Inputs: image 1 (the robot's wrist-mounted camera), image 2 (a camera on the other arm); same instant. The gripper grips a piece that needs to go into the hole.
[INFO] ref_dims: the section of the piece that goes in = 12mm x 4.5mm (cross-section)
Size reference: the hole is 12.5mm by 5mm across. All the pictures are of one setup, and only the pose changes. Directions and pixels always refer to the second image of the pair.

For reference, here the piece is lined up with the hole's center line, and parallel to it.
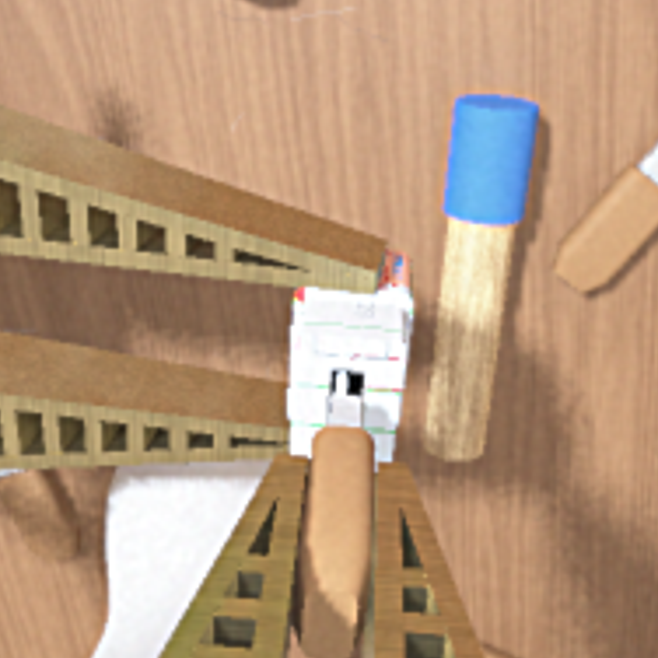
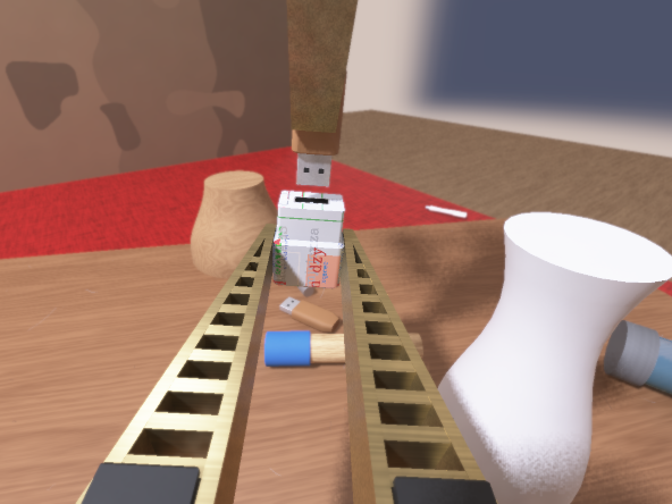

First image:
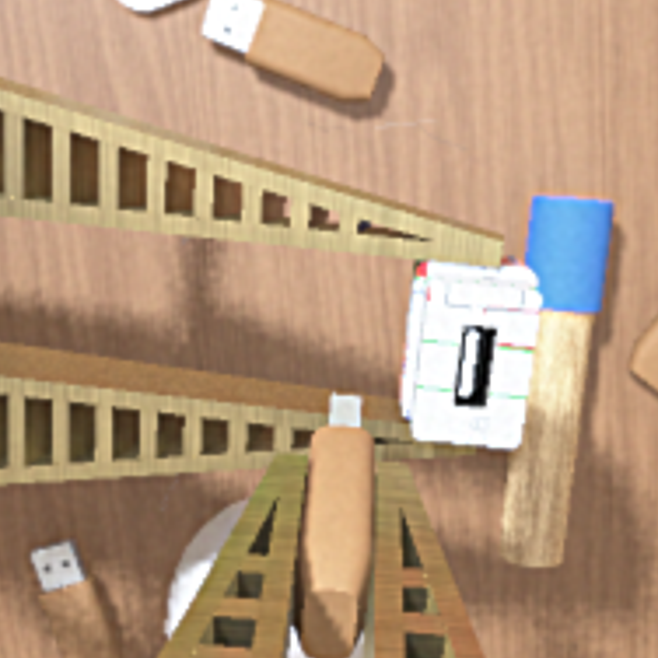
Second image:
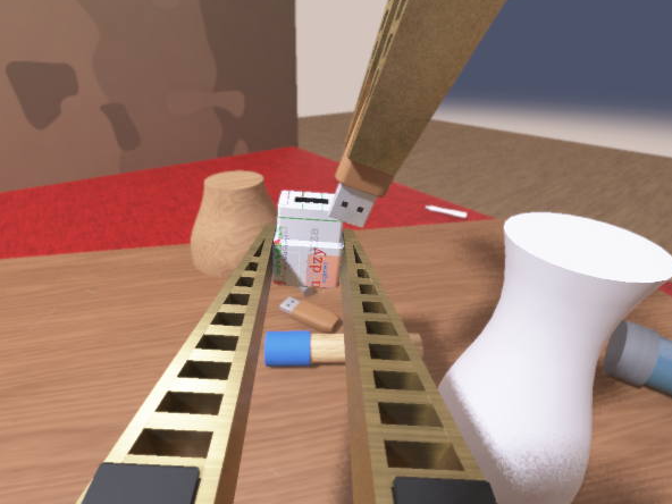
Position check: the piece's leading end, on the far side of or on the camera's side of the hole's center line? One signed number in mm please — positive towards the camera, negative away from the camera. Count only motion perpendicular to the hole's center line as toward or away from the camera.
18.1

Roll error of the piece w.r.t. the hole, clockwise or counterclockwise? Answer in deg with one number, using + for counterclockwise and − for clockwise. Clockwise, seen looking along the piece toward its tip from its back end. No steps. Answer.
0

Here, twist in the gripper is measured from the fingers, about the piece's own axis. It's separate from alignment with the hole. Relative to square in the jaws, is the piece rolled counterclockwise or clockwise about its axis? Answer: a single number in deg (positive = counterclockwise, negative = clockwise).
0

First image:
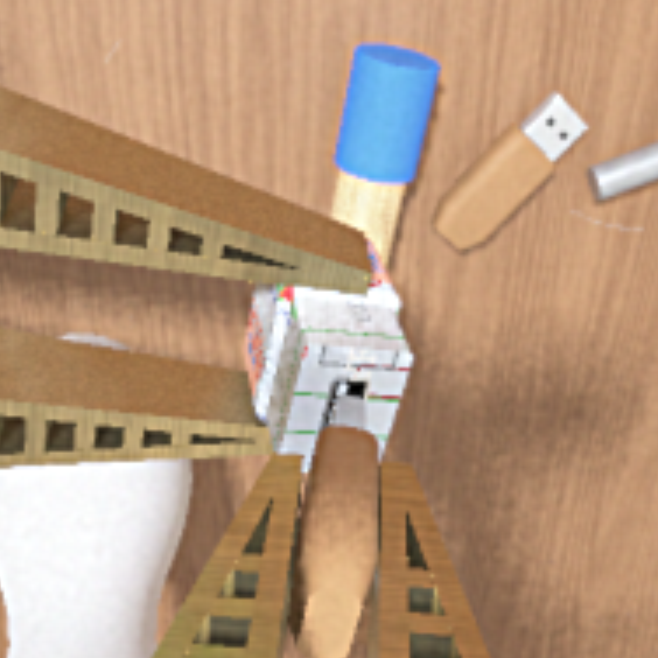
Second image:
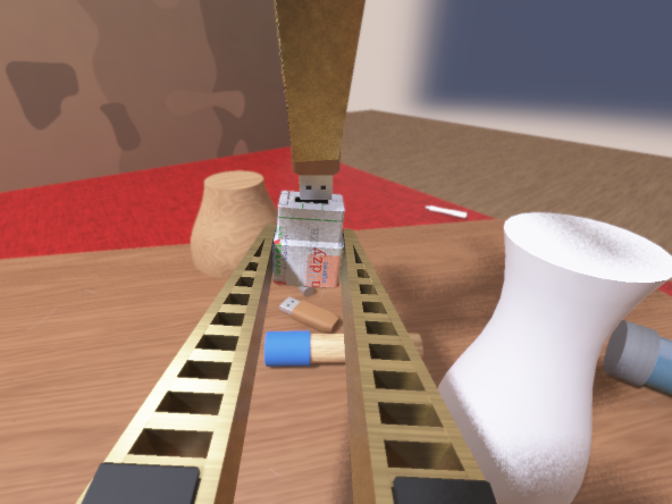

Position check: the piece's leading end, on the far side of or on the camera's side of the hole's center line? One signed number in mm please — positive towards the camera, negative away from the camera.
-0.2

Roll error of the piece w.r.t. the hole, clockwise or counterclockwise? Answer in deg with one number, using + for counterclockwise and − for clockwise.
1

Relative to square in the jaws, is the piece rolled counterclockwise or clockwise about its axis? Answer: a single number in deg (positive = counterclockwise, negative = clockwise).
-7

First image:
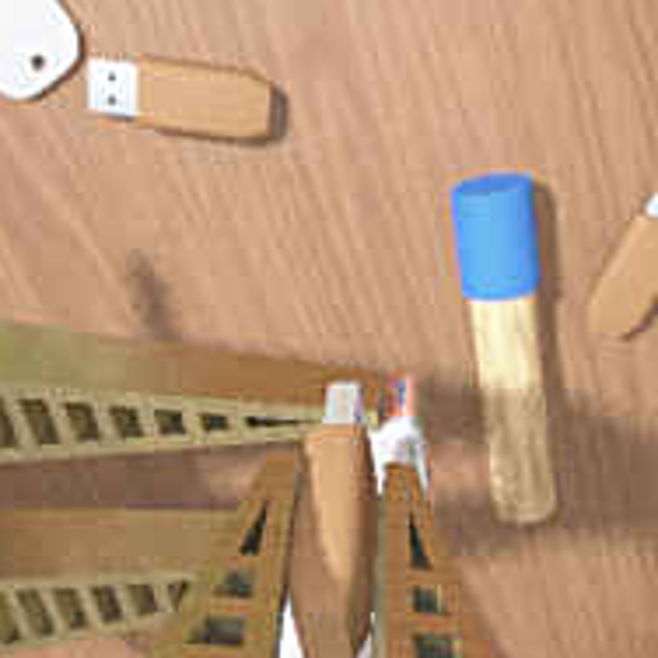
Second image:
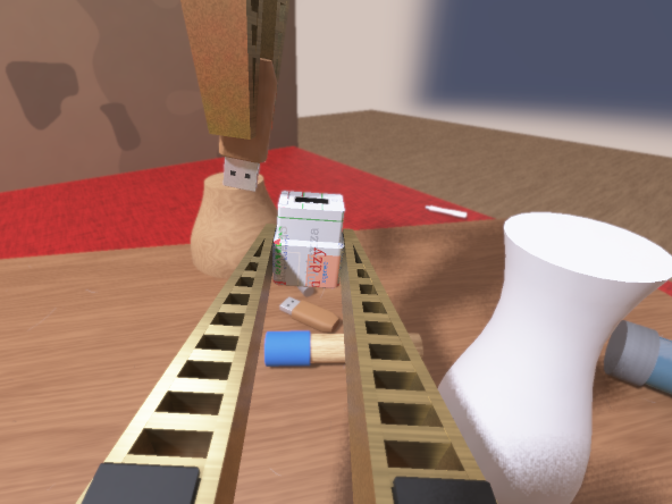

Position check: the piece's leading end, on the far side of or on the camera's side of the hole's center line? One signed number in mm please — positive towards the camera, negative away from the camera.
-3.3

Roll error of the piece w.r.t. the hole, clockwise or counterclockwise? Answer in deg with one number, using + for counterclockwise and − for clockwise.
0

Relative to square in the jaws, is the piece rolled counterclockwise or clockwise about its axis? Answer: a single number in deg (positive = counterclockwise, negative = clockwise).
13

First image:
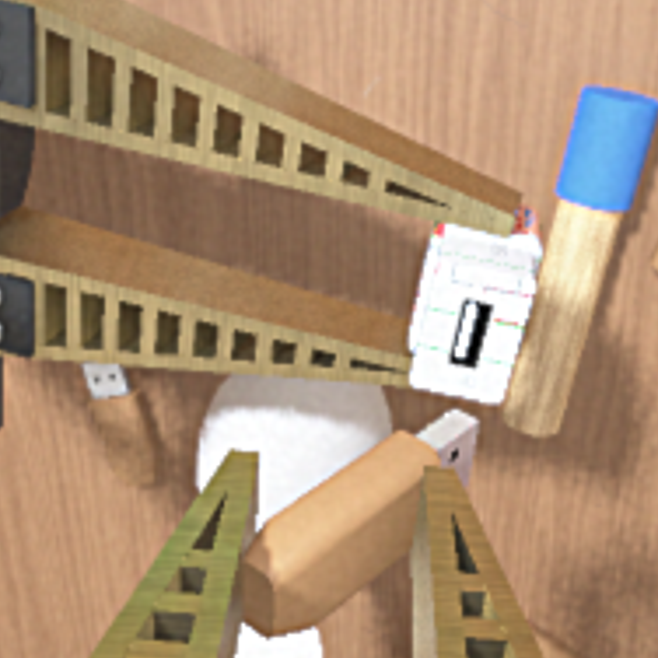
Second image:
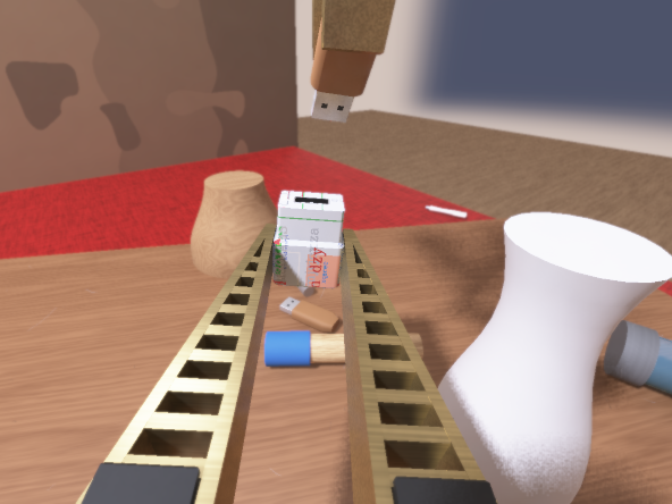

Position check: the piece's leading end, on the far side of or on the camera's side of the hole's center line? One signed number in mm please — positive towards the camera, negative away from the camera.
-0.7

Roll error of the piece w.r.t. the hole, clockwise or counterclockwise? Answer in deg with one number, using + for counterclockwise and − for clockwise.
5

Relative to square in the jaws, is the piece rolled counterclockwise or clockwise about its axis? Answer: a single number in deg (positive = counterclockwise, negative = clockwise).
2

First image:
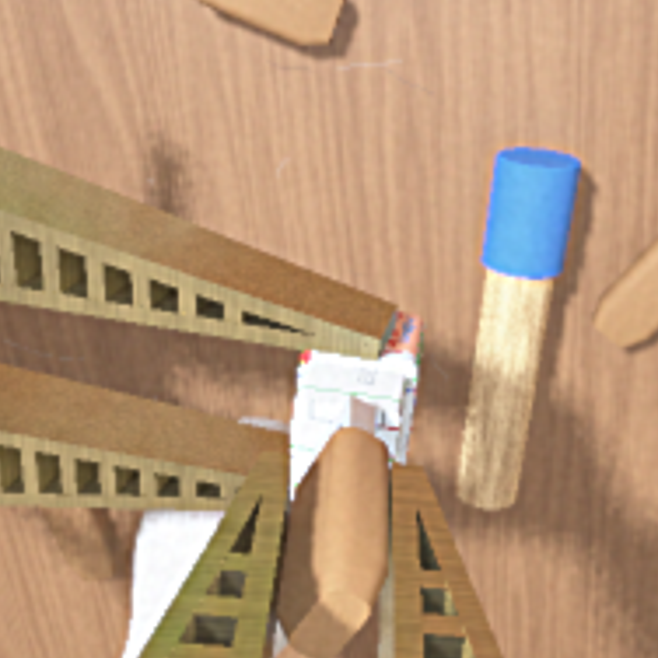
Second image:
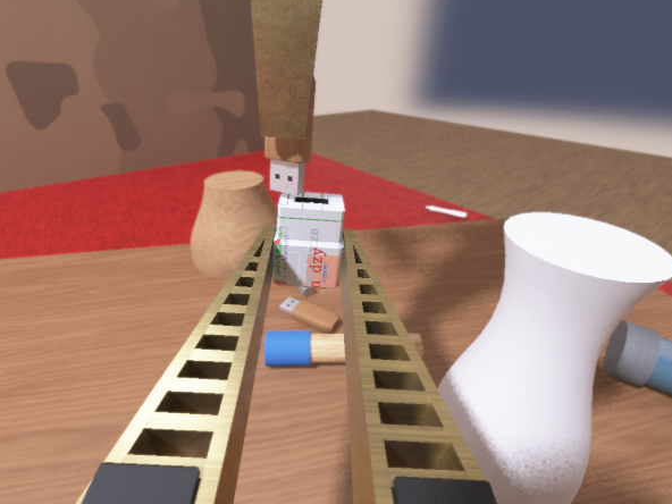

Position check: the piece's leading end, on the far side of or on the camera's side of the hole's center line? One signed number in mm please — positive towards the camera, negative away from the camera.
-0.3

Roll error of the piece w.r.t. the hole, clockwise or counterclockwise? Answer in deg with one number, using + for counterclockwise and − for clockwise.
-27

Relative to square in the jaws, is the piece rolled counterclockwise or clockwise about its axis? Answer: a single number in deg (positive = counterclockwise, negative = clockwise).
-27
